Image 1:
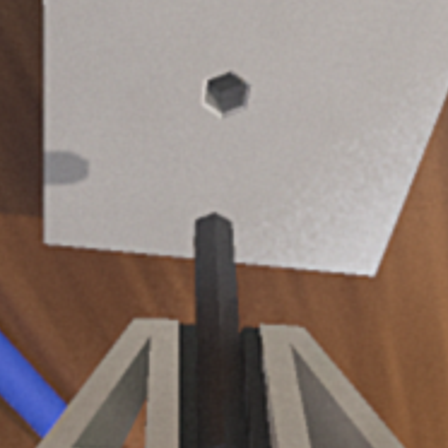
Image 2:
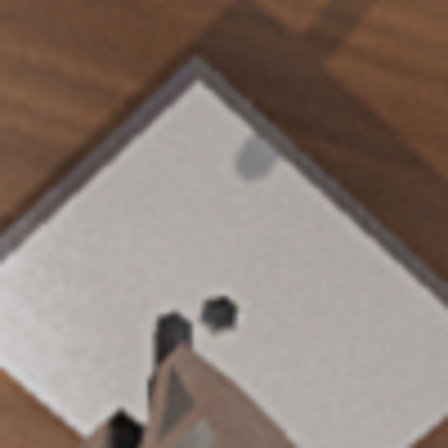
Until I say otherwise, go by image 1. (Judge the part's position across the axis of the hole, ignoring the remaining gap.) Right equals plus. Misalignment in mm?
-2.2 mm
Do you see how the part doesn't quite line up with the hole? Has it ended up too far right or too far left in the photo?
It's ended up too far left.
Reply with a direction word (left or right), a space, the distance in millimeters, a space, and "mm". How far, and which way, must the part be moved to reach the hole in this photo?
right 2.2 mm
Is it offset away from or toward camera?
Away
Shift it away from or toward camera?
Toward
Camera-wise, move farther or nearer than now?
Nearer
